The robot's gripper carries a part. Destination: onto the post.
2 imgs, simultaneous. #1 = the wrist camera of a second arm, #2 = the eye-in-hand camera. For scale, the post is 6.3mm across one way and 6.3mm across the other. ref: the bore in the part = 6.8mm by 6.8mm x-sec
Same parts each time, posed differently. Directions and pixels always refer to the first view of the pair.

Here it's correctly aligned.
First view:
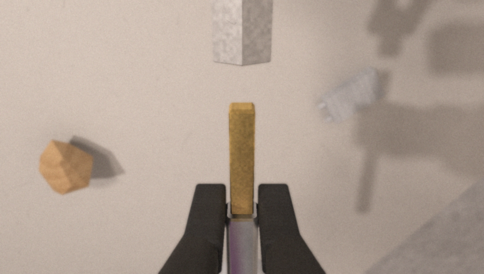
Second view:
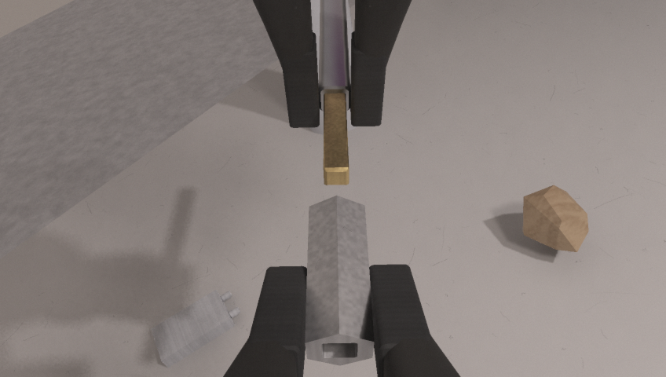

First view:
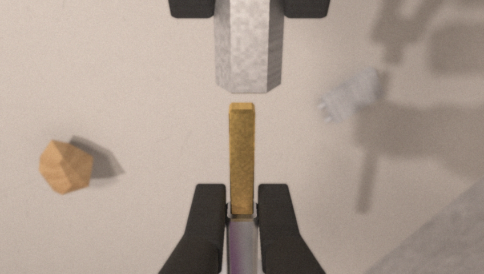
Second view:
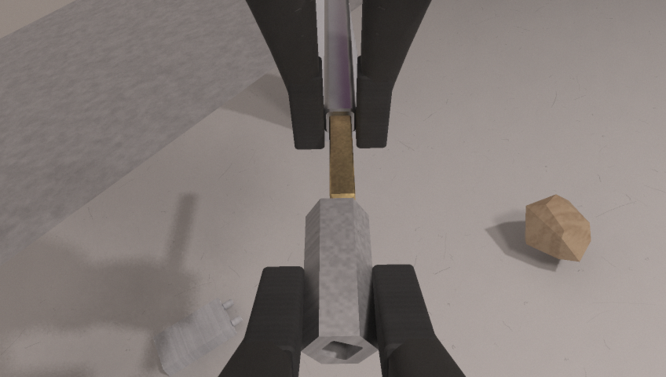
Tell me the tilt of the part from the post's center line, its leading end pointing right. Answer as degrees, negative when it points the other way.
0

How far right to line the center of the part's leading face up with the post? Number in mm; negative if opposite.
-1.5

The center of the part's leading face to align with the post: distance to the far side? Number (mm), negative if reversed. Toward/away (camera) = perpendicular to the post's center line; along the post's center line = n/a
4.1

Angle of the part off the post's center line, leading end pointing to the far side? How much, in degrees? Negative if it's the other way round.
0
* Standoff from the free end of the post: 6.5 mm

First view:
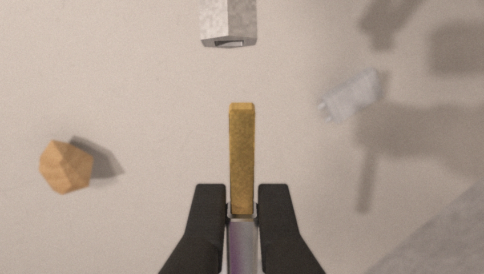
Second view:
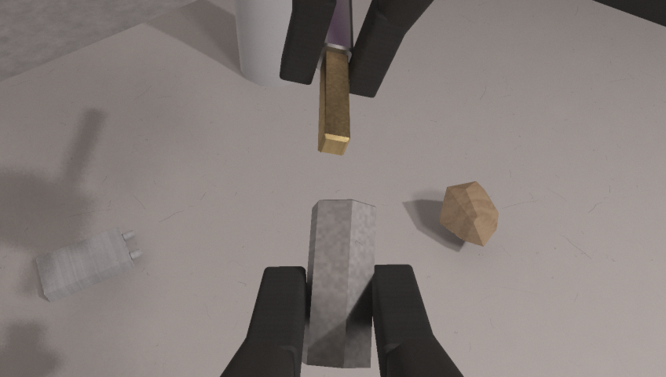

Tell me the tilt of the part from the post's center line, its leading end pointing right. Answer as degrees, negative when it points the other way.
2

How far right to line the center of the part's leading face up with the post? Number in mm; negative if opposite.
2.9

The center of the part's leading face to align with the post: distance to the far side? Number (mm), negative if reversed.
-2.5

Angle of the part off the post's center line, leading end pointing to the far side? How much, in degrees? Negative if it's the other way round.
-21
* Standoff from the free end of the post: 14.5 mm

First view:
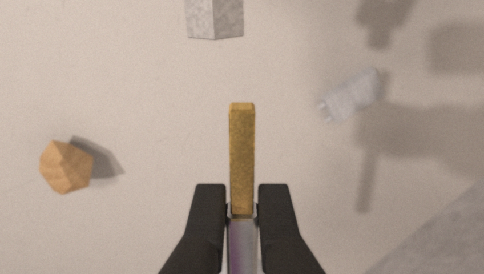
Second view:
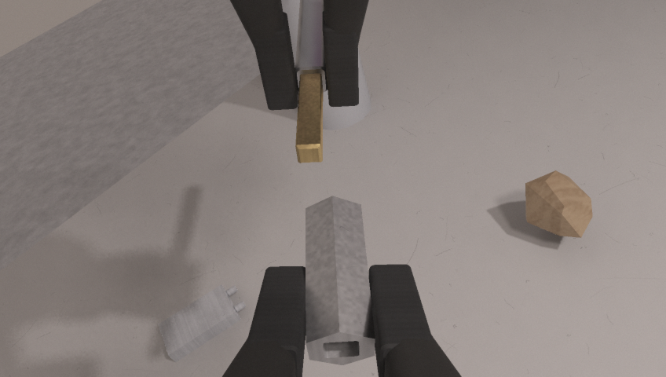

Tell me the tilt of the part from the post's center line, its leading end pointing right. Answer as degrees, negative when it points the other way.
2

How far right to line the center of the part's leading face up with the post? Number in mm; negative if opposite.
5.7

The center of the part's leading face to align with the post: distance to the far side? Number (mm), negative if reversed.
-4.1

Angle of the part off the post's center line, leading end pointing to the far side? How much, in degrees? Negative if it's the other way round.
1
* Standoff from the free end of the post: 16.3 mm

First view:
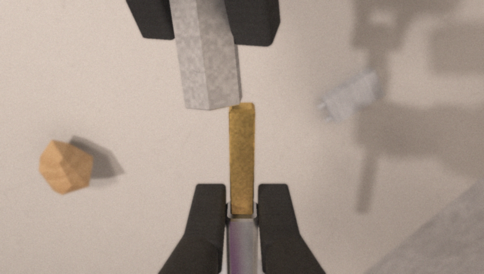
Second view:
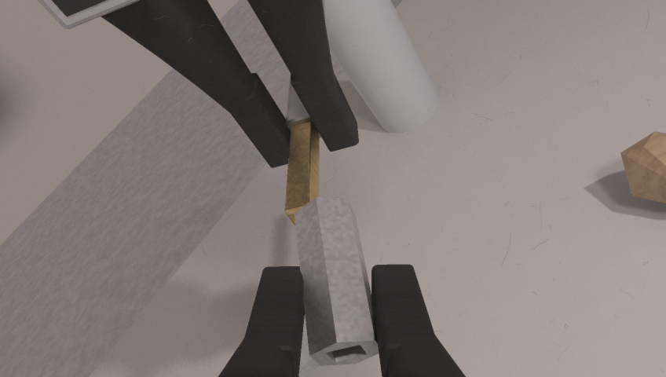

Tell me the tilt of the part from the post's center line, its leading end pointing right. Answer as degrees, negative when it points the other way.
5

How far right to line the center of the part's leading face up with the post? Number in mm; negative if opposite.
6.5

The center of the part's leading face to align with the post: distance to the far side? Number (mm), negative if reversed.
0.9

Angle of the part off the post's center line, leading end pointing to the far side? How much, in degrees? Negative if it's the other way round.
-7
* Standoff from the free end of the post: 1.1 mm
